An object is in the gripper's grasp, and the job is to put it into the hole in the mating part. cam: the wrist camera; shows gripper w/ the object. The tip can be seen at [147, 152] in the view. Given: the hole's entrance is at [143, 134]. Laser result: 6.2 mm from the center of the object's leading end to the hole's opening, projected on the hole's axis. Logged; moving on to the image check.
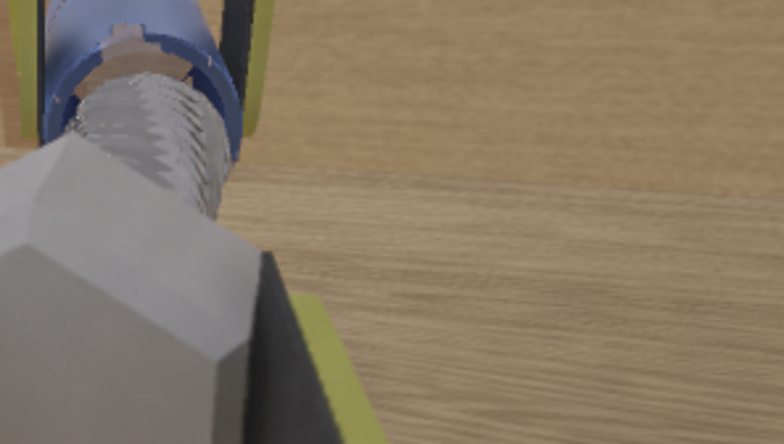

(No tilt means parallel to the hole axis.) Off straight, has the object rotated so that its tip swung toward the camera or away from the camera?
Away from the camera

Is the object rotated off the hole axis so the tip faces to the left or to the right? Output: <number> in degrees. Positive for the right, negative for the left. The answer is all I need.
11

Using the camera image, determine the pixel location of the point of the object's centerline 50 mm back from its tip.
[66, 344]

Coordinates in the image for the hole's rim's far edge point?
[158, 210]

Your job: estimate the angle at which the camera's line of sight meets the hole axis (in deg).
19 deg

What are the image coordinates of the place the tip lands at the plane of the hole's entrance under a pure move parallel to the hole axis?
[143, 134]
